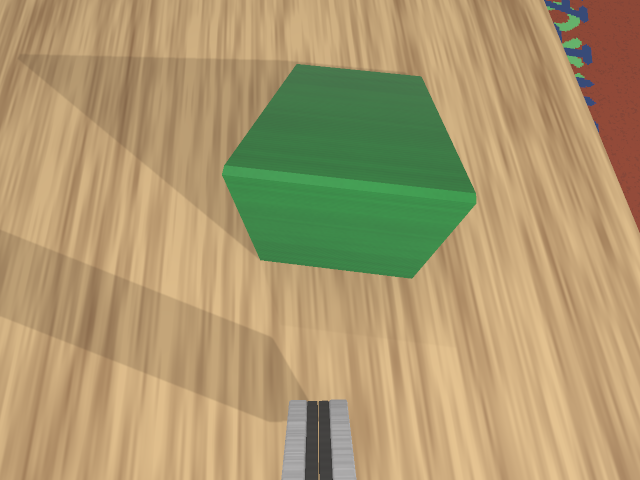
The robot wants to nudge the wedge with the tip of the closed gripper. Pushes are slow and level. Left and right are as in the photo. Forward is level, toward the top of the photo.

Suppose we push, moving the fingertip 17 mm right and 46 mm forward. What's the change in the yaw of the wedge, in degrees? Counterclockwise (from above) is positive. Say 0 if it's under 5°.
11

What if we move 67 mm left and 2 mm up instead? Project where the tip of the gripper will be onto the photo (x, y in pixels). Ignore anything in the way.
[26, 423]

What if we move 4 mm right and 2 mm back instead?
[336, 433]

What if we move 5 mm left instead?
[298, 422]
